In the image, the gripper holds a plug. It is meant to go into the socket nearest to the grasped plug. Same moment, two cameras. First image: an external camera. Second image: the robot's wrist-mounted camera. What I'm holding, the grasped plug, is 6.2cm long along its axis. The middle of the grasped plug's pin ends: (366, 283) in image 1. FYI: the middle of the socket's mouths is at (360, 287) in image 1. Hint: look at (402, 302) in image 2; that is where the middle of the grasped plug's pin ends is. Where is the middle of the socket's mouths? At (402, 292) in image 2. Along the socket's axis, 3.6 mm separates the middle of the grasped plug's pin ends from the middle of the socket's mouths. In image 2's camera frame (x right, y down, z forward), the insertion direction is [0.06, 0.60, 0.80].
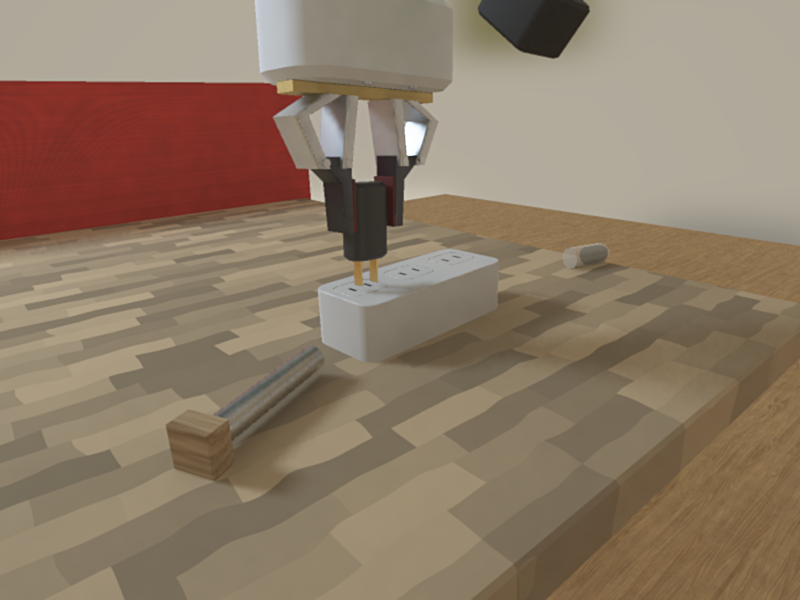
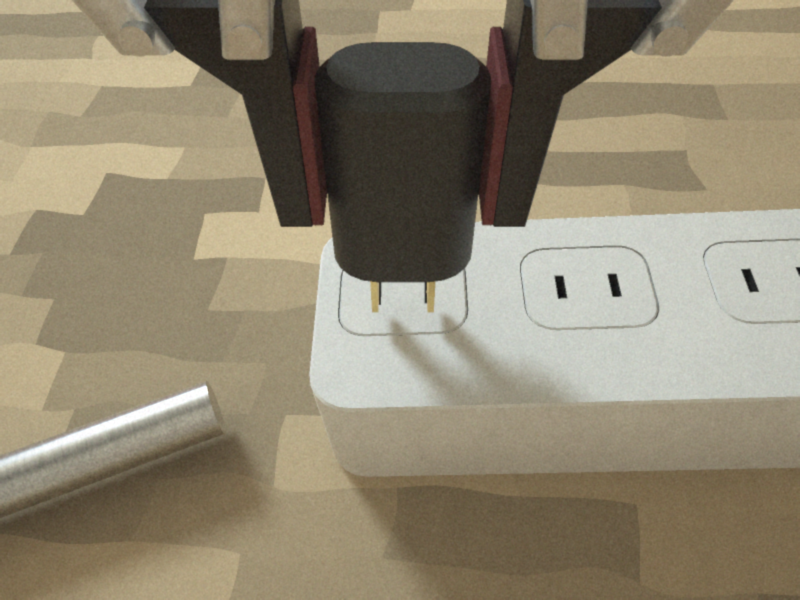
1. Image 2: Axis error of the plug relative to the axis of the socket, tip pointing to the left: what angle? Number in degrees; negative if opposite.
+4
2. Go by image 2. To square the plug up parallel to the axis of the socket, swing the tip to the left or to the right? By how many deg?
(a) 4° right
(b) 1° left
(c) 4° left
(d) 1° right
a
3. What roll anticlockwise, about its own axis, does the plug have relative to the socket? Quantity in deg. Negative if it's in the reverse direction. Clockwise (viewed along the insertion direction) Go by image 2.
0
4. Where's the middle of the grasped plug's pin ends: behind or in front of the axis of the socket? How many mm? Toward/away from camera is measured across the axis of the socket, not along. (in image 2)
In front, 5.9 mm
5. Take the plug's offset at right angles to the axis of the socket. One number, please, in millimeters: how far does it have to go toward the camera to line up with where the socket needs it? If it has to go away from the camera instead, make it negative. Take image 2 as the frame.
-5.9 mm
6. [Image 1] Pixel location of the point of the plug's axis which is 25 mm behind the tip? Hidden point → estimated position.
(365, 243)
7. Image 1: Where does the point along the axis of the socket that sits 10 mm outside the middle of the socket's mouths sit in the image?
(359, 272)
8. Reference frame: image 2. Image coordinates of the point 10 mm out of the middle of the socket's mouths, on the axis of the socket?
(400, 266)
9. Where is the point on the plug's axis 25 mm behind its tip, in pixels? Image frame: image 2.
(402, 226)
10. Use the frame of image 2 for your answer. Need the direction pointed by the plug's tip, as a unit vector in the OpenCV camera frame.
[0.00, 0.63, 0.78]
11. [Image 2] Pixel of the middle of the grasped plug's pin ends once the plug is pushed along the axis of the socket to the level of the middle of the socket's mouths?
(403, 312)
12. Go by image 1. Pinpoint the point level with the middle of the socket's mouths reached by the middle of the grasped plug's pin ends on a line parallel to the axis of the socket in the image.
(366, 289)
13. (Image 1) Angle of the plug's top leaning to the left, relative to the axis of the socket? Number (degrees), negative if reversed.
-1
